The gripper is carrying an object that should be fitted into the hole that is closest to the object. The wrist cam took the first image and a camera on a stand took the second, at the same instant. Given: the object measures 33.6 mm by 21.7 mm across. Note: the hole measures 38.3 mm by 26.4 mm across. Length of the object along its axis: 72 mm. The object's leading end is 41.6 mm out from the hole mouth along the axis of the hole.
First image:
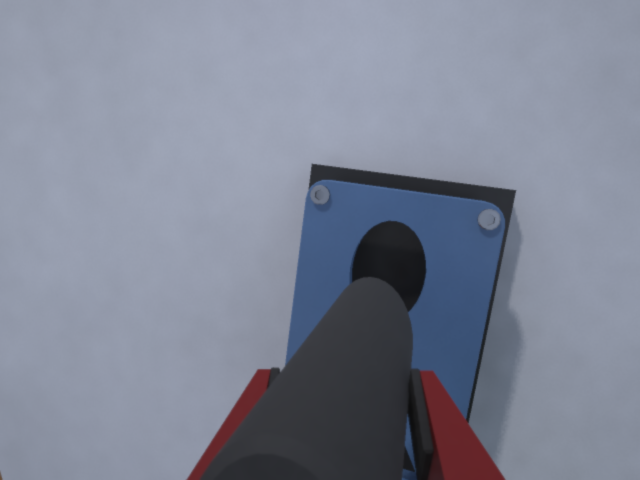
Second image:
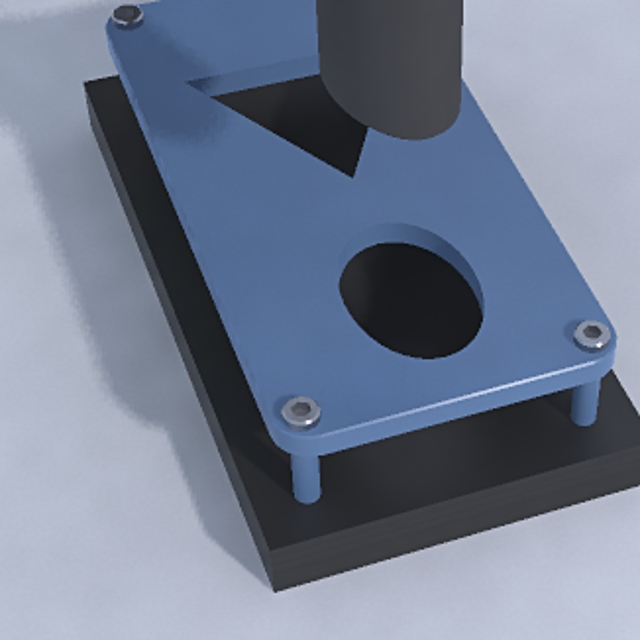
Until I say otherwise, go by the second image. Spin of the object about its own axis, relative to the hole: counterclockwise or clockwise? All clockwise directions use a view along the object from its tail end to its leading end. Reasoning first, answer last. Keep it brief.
Across its leading end, its midline runs from (340, 102) to (437, 71)
Matched to the hole, that would run from (337, 97) to (440, 75)
So it's rolled about 8° counterclockwise
So: counterclockwise
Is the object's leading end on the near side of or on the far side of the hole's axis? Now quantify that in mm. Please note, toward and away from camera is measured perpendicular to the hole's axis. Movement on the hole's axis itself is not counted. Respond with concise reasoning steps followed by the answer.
The second image: leading end at (389, 86), hole at (410, 288)
The first image: leading end at (370, 339), hole at (386, 274)
Let g be the gap along the axis, d the offset away from the second image's camera, and s the offset to the right in the second image
s ≈ -3.5 mm
In the second image it looks 35.1 mm out along the axis: 0.72 g + 0.7 d = 35.1
In the first image it looks 17.1 mm out along the axis: 0.23 g + 0.97 d - 0.1 s = 17.1
Solving: g = 41.5 mm, d = 7.4 mm
So: far side, 7.4 mm
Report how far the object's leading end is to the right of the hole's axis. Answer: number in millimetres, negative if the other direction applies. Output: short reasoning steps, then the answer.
Leading end at (389, 86), hole at (410, 288)
Gap along the axis ≈ 41.6 mm
Pushed straight in, it lands at (391, 260)
Its miss has a component of 18.1 px left
Scale that way ≈ 5.22 px/mm
Offset = 18.1 / 5.22 = 3.5 mm
So: -3.5
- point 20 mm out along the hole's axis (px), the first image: (381, 288)
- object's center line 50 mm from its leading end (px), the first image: (327, 460)
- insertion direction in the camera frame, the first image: [0.24, -0.13, 0.96]
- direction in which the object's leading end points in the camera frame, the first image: [0.24, -0.13, 0.96]
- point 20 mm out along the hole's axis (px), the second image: (409, 209)
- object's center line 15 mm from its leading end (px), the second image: (388, 14)
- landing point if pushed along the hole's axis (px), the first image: (385, 298)
